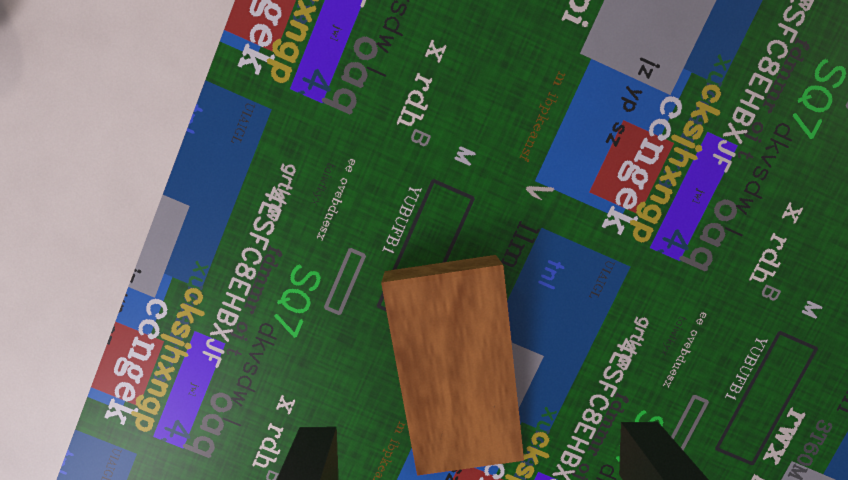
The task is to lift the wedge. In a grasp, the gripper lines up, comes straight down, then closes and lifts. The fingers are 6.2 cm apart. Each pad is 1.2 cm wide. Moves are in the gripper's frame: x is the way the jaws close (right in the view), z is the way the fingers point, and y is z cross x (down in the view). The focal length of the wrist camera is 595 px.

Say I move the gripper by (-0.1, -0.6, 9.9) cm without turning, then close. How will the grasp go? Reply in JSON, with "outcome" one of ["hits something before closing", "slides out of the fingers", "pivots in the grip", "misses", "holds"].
{"outcome": "holds"}
